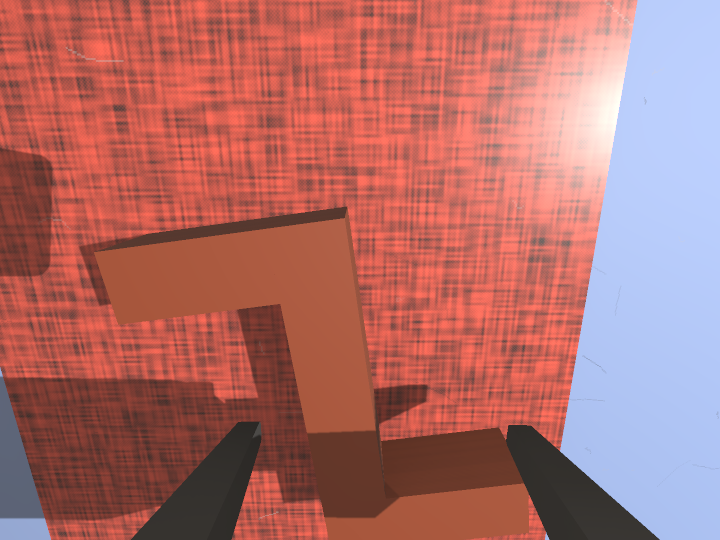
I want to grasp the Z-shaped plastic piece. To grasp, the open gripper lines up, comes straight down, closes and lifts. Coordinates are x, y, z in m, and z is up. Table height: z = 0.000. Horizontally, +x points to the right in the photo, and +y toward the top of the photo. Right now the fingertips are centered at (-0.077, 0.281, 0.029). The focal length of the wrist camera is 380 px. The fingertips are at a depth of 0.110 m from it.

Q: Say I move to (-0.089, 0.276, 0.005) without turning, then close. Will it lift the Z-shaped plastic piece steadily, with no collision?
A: Yes

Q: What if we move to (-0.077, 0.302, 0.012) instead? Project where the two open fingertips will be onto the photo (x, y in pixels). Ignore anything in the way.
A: (269, 336) and (493, 339)

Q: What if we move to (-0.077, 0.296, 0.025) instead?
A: (260, 376) and (507, 379)

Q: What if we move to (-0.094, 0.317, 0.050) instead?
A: (144, 352) and (483, 357)
